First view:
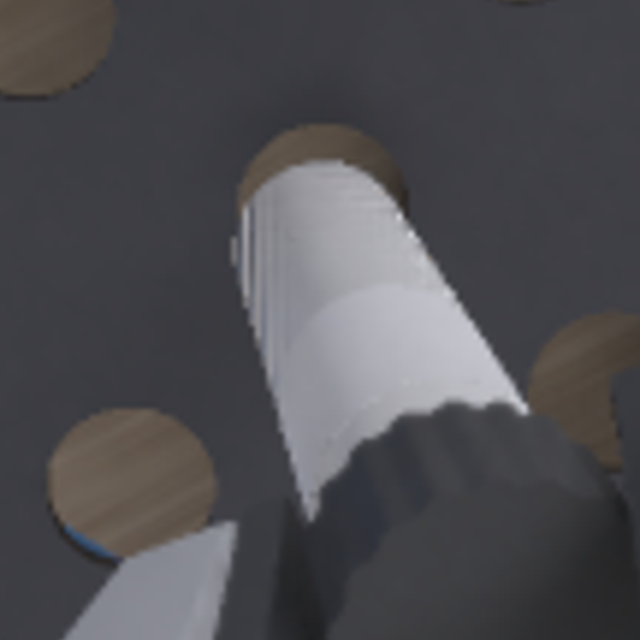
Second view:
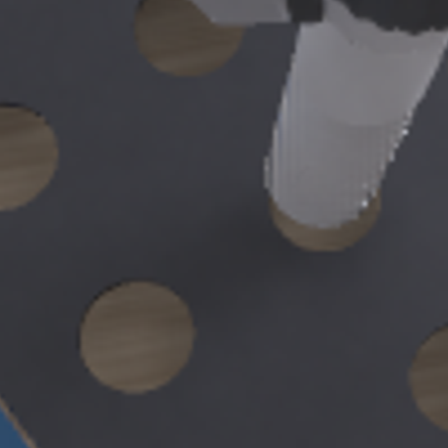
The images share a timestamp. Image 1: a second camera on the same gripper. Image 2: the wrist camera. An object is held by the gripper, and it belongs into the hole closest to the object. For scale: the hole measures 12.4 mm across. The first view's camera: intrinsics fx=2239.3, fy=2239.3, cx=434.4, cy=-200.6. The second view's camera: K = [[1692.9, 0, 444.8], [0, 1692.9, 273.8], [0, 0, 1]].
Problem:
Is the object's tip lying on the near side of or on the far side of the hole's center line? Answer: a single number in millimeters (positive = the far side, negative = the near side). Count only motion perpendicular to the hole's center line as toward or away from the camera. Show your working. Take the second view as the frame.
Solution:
The second view: leading end at (320, 176), hole at (325, 196)
The first view: leading end at (318, 243), hole at (323, 207)
Let g be the gap along the axis, d the offset away from the second view's camera, and s the offset to the right in the second view
s ≈ -0.2 mm
In the second view it looks 2.2 mm out along the axis: 0.28 g + 0.96 d = 2.2
In the first view it looks 2.4 mm out along the axis: 0.29 g - 0.84 d - 0.46 s = 2.4
Solving: g = 7.9 mm, d = 0.0 mm
=> 0.0

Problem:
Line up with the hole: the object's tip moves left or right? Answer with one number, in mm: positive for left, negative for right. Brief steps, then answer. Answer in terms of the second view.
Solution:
Leading end at (320, 176), hole at (325, 196)
Gap along the axis ≈ 7.9 mm
Pushed straight in, it lands at (322, 197)
Its miss has a component of 2.3 px left
Scale that way ≈ 9.13 px/mm
Offset = 2.3 / 9.13 = 0.3 mm
=> -0.3

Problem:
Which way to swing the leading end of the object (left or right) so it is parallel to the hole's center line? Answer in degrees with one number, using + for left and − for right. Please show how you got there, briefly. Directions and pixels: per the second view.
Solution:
Leading end at (320, 176)
30 mm back along its center line: (358, 74)
If it were straight, that would be at (309, 78)
The difference has a component of 49.4 px right
At about 11.36 px/mm, that's 49.4 / 11.36 = 4.3 mm
Its rear end leans asin(4.3 / 30) = 8° that way, so its leading end points left
=> -8

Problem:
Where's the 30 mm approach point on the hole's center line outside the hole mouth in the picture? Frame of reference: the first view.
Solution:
(315, 357)

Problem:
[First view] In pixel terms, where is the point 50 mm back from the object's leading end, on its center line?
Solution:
(438, 506)

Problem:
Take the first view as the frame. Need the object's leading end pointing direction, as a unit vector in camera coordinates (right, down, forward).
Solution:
[-0.16, -0.05, 0.99]

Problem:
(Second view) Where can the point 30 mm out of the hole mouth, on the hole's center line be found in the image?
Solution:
(315, 107)

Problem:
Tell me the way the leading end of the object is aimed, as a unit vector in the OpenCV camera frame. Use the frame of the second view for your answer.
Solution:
[-0.18, 0.25, 0.95]

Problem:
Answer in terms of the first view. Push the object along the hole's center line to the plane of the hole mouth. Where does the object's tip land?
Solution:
(321, 209)
